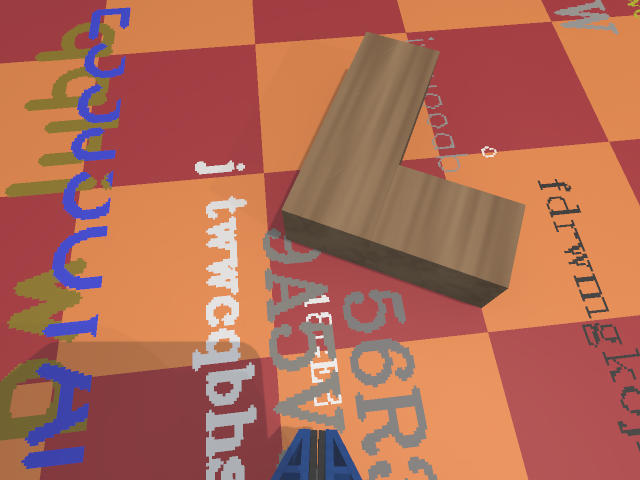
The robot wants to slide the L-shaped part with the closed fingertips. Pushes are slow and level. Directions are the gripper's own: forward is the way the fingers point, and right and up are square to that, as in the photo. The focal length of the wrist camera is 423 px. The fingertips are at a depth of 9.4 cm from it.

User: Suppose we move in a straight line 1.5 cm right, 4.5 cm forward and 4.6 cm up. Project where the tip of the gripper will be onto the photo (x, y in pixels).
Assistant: (376, 205)

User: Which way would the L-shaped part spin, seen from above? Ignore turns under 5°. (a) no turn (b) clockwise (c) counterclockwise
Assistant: a

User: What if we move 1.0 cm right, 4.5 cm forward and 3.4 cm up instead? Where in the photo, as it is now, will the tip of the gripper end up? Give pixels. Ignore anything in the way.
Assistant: (356, 243)
